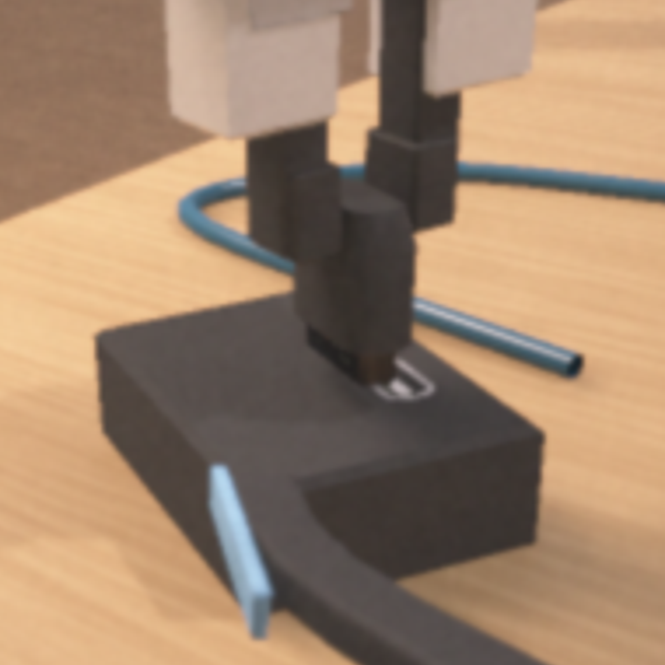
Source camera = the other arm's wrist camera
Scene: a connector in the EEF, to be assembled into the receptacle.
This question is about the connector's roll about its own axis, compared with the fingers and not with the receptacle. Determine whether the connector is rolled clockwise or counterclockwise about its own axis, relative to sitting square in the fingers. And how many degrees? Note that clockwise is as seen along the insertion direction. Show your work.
Across its lower end, its midline runs from (330, 364) to (368, 358)
Square in the fingers, that would run from (332, 365) to (366, 357)
So it's rolled about 9° clockwise
So: 9 degrees clockwise
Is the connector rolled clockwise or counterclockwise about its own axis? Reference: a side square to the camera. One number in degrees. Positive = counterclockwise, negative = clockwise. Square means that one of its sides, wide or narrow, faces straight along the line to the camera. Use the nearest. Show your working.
Across its lower end, its midline runs from (330, 364) to (368, 358)
Square to the camera, that would run from (328, 361) to (370, 361)
So it's rolled about 27° counterclockwise
So: 27
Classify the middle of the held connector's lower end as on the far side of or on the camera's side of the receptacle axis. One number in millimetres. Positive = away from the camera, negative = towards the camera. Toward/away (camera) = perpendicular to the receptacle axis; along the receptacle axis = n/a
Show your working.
Lower end at (349, 361), receptacle at (379, 368)
Gap along the axis ≈ 5.2 mm
Pushed straight in, it lands at (349, 388)
Its miss has a component of 20.3 px towards the camera
Scale that way ≈ 2.41 px/mm
Offset = 20.3 / 2.41 = 8.4 mm
So: -8.4
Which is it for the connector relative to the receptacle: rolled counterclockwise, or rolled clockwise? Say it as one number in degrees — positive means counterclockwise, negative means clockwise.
-1
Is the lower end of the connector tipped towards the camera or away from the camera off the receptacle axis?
towards
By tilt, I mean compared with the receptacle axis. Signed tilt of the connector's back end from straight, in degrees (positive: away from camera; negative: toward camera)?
+3°
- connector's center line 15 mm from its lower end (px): (352, 279)
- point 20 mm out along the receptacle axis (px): (381, 263)
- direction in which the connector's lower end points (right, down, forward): [0.04, 0.89, 0.46]
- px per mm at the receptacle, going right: 5.6
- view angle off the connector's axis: 68 degrees
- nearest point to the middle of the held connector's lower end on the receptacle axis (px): (380, 341)
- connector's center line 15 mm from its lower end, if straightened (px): (350, 280)
